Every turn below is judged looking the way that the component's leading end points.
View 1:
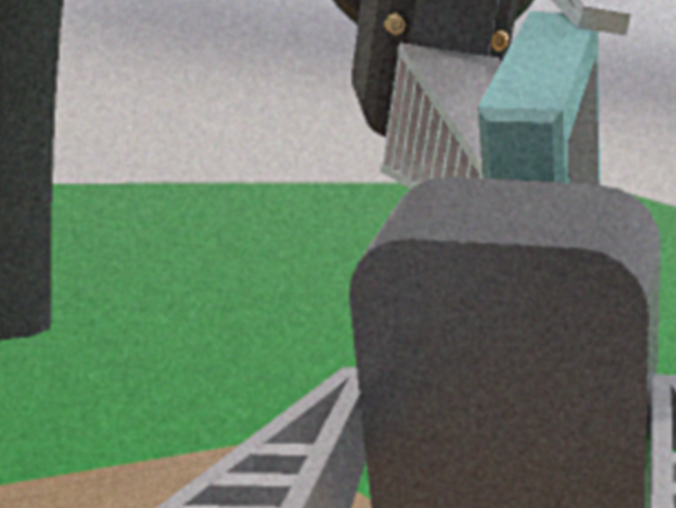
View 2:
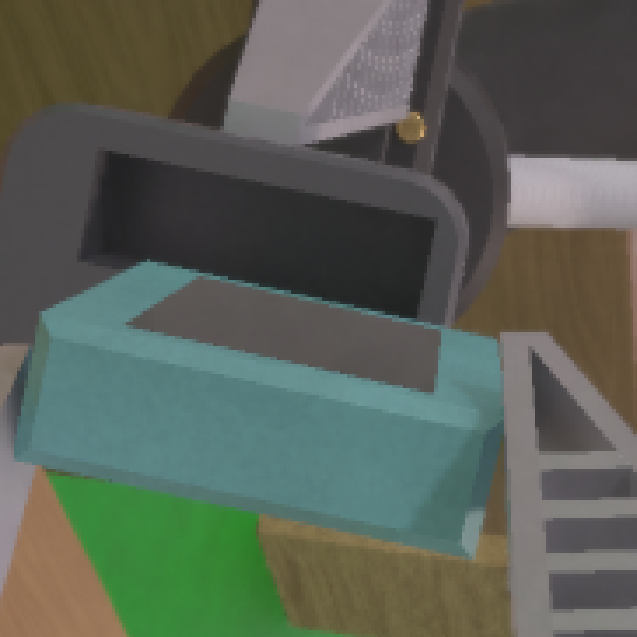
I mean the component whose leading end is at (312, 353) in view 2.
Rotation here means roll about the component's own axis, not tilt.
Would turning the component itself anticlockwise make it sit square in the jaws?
Yes
